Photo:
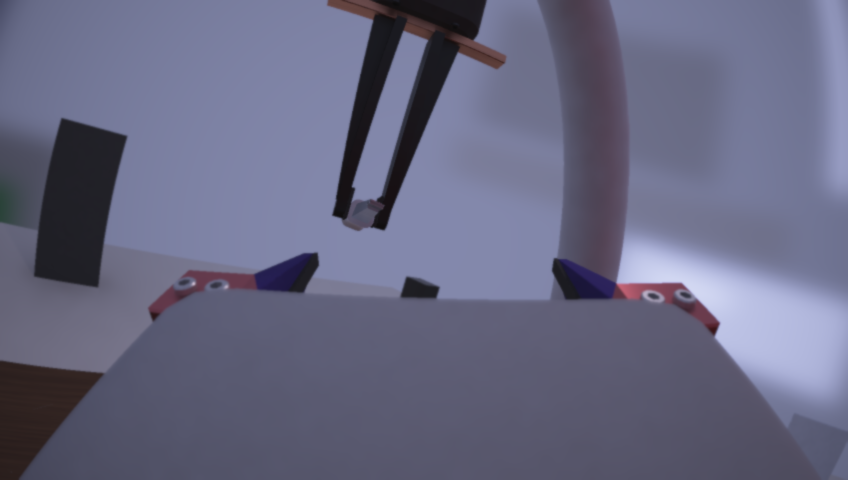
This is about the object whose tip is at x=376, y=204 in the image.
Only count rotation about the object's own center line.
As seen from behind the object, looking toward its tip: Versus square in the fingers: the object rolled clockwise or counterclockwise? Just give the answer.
Counterclockwise
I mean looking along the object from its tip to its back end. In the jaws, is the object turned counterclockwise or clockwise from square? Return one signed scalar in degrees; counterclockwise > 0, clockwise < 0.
-7
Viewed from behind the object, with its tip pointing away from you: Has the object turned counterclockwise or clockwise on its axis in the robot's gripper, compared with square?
Counterclockwise
